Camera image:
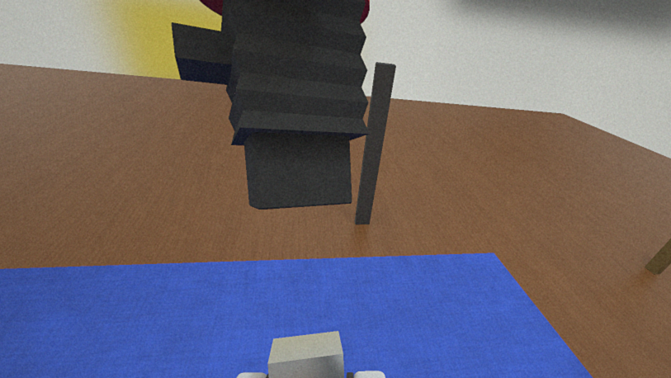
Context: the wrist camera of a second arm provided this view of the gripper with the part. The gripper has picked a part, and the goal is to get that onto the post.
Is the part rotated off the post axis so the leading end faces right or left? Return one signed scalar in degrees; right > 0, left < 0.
0

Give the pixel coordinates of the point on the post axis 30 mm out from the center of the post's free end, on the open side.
(295, 176)

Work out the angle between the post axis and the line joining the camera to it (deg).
61

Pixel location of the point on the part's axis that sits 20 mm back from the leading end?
(292, 99)

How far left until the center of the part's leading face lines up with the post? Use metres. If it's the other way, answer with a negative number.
0.0004

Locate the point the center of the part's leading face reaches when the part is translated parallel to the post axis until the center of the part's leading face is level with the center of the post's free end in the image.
(307, 323)

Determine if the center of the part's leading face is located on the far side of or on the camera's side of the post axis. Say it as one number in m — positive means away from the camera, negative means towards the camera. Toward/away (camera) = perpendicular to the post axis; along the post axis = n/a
0.0089

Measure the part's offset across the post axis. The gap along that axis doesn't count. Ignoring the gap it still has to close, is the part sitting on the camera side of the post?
No

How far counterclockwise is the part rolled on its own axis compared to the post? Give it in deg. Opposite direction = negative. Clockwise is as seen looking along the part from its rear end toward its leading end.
17

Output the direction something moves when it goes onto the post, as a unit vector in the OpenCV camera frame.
[0.04, 0.99, 0.13]

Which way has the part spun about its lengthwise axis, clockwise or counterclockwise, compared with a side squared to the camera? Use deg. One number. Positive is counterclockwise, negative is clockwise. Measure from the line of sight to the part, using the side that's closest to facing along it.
15

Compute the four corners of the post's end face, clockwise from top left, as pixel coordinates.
(273, 338), (338, 330), (343, 353), (267, 363)

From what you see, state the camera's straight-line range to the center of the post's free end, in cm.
5.9 cm

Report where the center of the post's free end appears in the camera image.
(306, 345)

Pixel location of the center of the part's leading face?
(299, 204)
